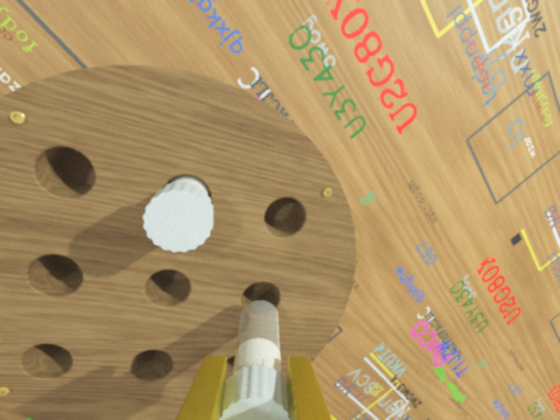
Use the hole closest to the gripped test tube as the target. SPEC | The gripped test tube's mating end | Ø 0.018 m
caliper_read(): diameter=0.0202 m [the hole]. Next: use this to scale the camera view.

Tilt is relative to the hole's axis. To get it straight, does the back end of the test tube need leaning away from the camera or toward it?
Away from the camera
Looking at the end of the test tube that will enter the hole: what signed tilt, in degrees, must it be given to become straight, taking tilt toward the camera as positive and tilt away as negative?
3°
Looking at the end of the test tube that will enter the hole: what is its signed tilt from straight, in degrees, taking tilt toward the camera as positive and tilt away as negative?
-3°
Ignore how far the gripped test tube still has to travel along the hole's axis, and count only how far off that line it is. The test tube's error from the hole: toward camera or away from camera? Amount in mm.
Away from camera, 1.9 mm.
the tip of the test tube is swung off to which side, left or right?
right
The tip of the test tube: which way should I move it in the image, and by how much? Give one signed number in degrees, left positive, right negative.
10°
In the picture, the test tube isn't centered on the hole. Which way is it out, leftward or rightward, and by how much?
Leftward, 2.3 mm
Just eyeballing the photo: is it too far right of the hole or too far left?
It's too far left.
